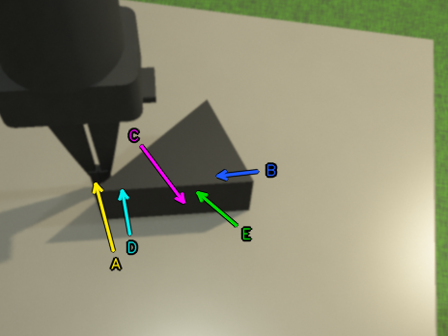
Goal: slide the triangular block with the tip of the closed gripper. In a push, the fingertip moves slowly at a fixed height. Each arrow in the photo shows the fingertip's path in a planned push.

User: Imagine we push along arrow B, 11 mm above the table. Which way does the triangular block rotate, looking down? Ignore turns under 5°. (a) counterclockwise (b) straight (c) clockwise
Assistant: b
